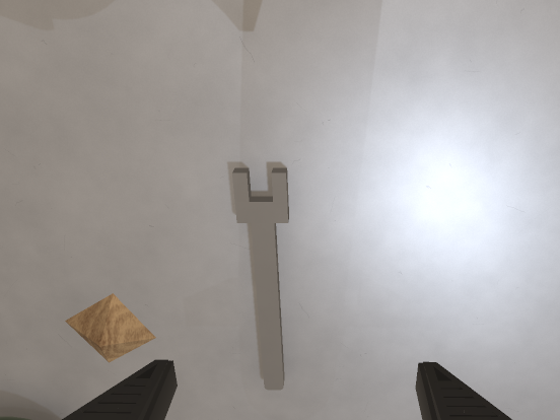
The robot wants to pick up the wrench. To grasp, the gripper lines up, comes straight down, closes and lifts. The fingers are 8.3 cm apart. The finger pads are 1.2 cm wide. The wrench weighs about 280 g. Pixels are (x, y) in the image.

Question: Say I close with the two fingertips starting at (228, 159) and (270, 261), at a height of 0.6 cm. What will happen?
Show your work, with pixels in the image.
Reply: Way in: a finger hits the wrench at (276, 262).
Answer: A finger hits the wrench on the way in.
